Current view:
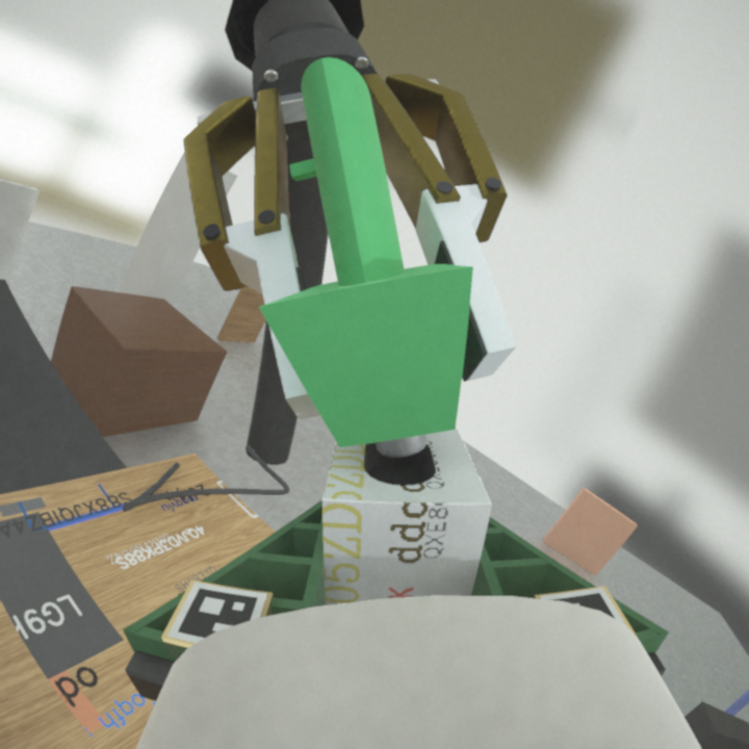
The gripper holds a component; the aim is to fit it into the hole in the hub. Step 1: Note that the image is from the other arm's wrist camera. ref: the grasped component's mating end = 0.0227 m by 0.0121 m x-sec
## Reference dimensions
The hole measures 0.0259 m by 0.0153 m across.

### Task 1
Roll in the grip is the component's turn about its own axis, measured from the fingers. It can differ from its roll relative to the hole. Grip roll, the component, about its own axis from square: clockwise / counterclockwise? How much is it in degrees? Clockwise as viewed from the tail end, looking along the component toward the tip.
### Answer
12° clockwise
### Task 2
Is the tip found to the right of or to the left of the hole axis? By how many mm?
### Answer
0 mm
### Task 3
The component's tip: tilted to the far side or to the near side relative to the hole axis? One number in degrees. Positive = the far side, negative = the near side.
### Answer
+2
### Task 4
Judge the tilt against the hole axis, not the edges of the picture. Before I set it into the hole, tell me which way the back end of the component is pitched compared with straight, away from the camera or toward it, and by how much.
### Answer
Toward the camera by 2°
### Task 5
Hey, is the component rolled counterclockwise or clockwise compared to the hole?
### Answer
clockwise
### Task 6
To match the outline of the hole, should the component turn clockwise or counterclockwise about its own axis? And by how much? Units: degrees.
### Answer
2° counterclockwise
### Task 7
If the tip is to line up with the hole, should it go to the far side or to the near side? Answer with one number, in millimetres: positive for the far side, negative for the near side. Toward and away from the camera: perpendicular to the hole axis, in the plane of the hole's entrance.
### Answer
-2
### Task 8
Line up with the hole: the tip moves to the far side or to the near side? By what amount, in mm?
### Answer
2 mm to the near side
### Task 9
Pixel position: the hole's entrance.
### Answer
(398, 457)
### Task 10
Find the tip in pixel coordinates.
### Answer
(402, 436)
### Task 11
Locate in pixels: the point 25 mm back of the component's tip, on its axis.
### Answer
(384, 338)
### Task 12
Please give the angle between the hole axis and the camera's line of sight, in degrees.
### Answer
63
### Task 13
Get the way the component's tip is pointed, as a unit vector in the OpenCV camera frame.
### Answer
[0.18, 0.94, 0.27]
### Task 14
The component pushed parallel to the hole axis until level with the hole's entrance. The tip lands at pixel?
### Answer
(400, 453)
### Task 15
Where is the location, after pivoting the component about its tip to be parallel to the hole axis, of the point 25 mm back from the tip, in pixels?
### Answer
(409, 336)
